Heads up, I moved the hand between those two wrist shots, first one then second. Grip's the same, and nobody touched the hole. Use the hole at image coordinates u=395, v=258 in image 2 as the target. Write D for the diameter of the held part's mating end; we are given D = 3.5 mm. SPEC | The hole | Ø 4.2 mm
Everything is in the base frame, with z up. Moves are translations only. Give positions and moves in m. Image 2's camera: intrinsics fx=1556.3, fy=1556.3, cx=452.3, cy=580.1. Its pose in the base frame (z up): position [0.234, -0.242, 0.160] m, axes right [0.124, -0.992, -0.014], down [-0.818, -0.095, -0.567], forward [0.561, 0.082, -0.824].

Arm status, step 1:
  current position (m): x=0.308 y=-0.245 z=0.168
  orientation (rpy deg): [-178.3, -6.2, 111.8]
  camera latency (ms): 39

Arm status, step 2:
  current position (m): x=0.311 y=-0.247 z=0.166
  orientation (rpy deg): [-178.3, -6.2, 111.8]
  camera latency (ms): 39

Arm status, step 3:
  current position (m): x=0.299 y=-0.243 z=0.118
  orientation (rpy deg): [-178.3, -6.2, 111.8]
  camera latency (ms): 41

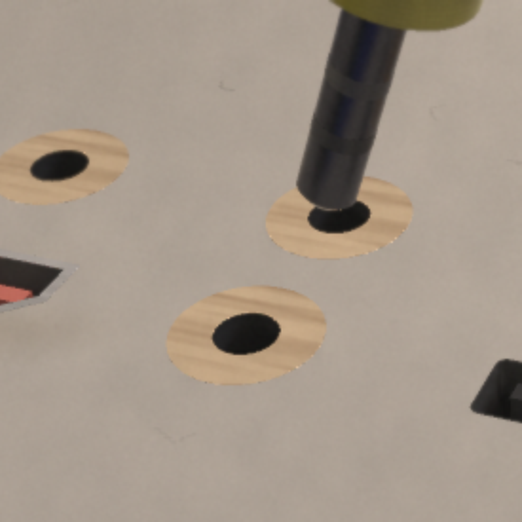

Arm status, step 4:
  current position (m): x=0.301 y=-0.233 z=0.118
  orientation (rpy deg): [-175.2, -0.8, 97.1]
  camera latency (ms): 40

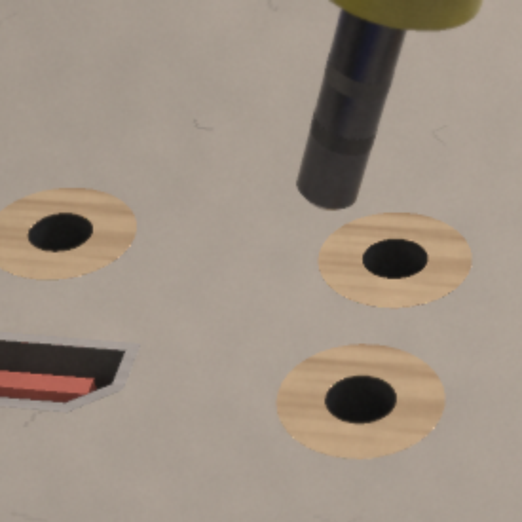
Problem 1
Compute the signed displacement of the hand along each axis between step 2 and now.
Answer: x=-0.010 y=0.014 z=-0.048
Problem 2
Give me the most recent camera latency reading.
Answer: 40 ms
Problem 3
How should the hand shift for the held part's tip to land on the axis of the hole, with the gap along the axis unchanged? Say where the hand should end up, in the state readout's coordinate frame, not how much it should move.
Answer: x=0.308 y=-0.236 z=0.117
